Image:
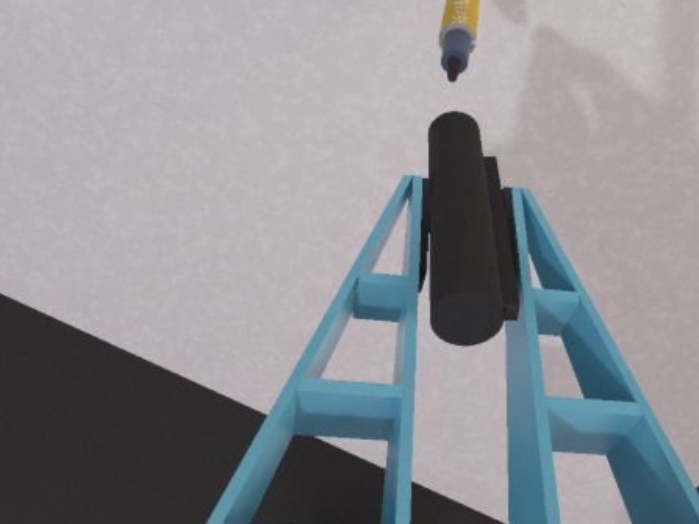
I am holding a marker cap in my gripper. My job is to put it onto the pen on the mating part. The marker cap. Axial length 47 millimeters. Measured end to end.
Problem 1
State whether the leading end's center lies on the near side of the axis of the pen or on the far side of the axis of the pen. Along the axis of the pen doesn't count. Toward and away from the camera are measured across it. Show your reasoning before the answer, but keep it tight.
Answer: Leading end at (453, 132), pen at (452, 78)
Gap along the axis ≈ 26.9 mm
Pushed straight on, it lands at (460, 71)
Its miss has a component of 7.5 px to the near side
Scale that way ≈ 3.74 px/mm
Offset = 7.5 / 3.74 = 2.0 mm
So: near side

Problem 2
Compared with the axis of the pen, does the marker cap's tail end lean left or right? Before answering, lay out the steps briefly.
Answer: Leading end at (453, 132)
30 mm back along its center line: (461, 235)
If it were straight, that would be at (442, 232)
The difference has a component of 18.9 px right
At about 6.17 px/mm, that's 18.9 / 6.17 = 3.1 mm
Its tail end leans asin(3.1 / 30) = 6° that way, so its leading end points left
So: right
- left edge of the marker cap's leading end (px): (428, 130)
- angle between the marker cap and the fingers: 17°
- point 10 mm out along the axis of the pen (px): (449, 99)
